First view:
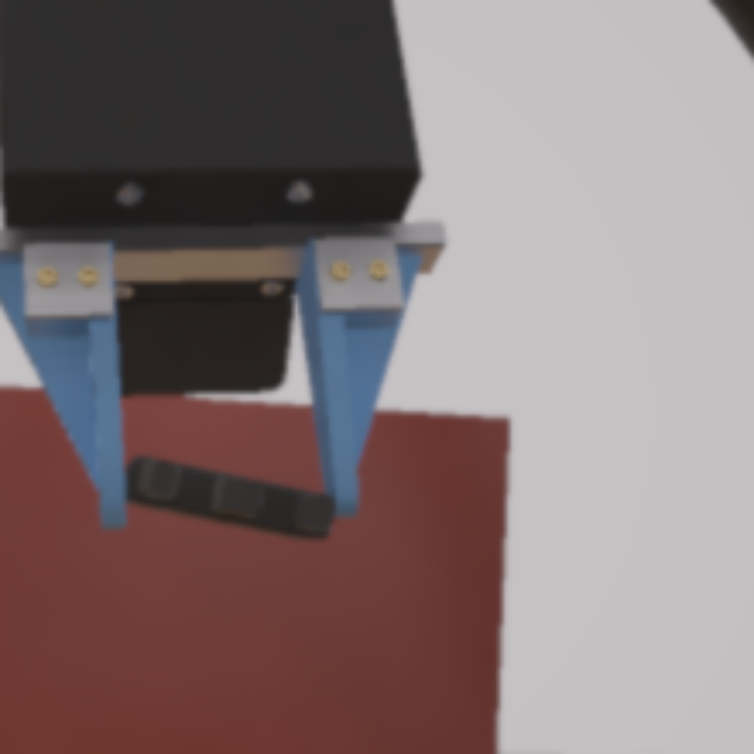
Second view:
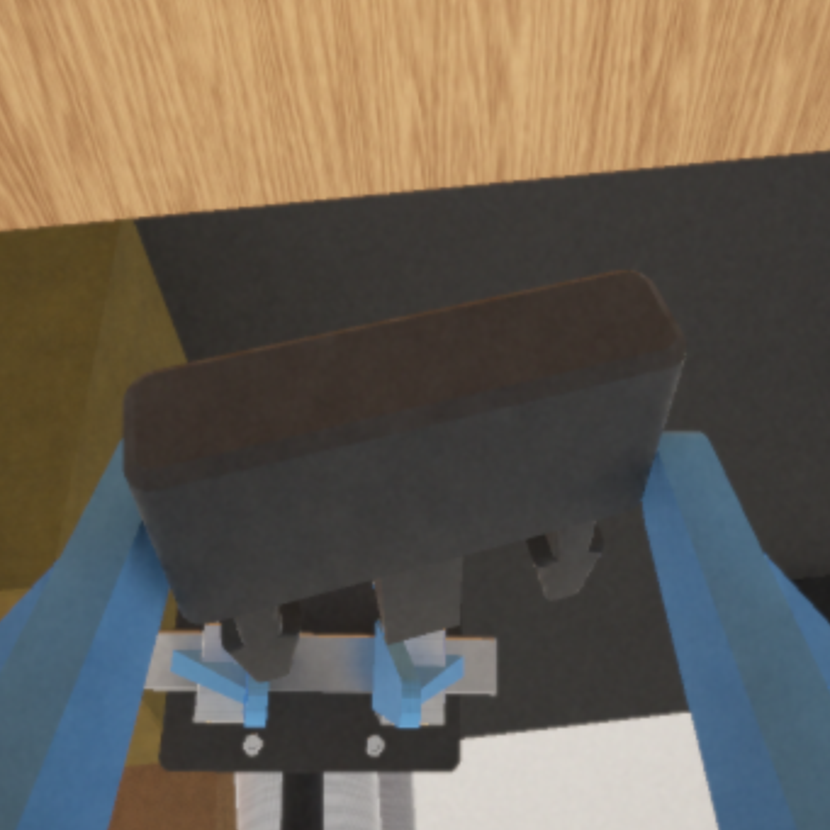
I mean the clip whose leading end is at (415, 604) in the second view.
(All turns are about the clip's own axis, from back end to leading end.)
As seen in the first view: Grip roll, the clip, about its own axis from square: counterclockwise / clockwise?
Clockwise
